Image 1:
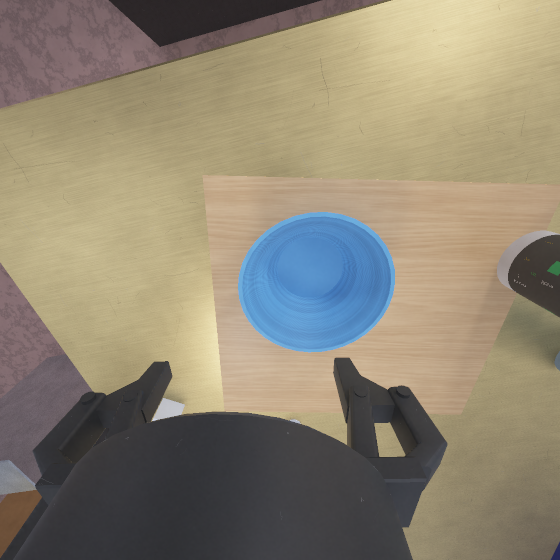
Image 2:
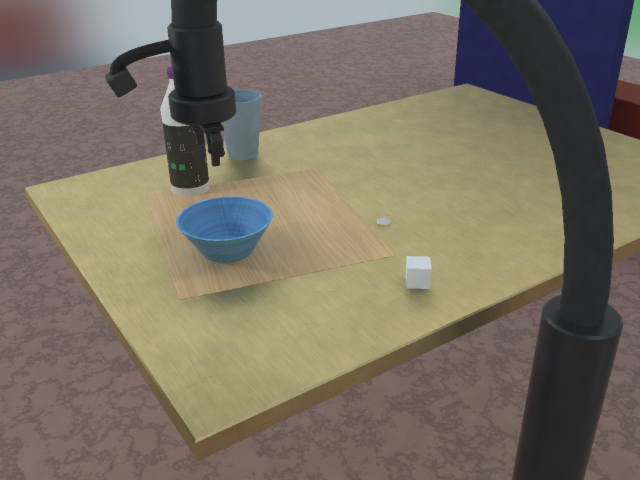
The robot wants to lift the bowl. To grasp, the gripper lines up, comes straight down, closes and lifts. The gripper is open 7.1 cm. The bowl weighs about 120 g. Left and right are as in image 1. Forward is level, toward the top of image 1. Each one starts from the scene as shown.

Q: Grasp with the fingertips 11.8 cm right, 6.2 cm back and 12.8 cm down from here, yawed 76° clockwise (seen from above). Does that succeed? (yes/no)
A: no

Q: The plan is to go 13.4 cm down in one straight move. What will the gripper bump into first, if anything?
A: Nothing
